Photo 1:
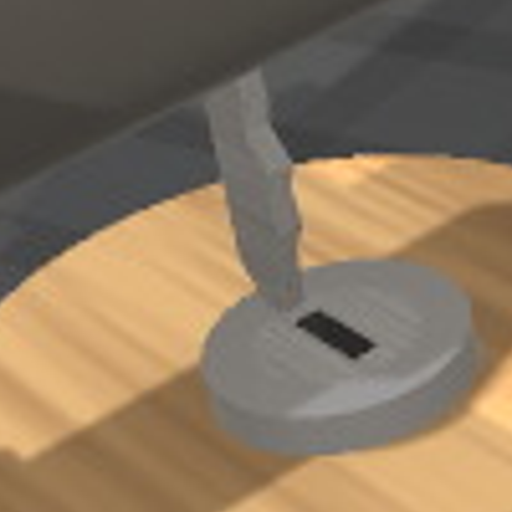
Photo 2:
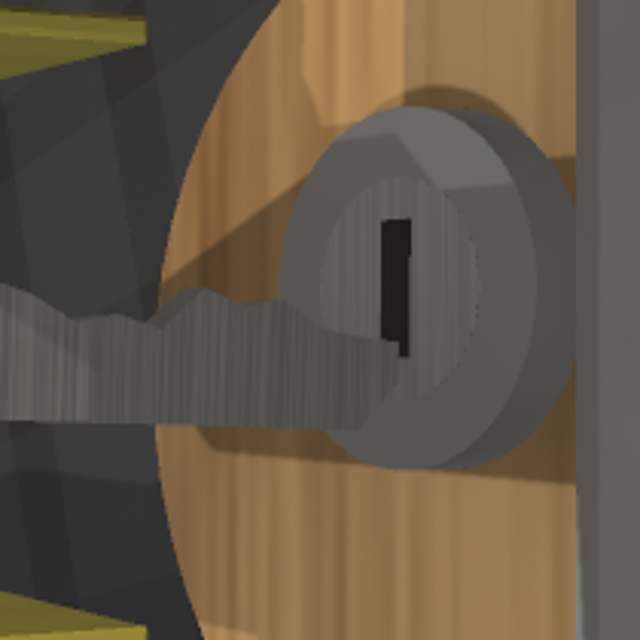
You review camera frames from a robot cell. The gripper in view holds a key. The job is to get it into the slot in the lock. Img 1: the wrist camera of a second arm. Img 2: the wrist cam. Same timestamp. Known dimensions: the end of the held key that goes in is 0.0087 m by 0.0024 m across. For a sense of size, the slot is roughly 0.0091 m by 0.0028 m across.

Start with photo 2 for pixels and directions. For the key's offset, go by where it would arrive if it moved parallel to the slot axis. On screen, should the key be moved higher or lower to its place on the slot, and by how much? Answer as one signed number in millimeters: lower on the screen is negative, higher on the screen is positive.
+4.8 mm

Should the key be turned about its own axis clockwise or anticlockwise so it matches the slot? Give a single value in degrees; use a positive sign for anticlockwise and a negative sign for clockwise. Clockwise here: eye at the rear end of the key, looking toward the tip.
0

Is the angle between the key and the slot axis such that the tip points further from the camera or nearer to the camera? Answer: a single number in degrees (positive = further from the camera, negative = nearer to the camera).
0

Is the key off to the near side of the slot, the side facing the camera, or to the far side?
near

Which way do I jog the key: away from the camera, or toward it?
away

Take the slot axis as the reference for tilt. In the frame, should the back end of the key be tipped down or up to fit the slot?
down

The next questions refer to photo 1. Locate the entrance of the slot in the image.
(335, 334)

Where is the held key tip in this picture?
(285, 302)

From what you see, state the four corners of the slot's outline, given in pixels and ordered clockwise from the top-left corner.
(292, 323), (317, 308), (379, 345), (353, 361)

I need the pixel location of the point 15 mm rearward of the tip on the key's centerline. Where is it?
(254, 154)

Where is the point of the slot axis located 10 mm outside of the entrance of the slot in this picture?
(312, 236)

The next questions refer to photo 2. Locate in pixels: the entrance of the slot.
(395, 288)

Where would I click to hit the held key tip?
(384, 362)

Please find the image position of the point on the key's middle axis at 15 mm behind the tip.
(191, 353)

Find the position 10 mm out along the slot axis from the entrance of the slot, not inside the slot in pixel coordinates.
(271, 287)

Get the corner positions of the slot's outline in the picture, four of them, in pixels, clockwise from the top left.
(381, 220), (411, 218), (410, 358), (380, 357)

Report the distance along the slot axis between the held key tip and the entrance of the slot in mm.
2.1 mm

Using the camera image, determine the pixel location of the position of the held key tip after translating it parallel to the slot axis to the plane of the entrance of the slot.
(410, 362)

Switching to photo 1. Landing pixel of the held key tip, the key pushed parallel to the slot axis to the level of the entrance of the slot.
(290, 322)
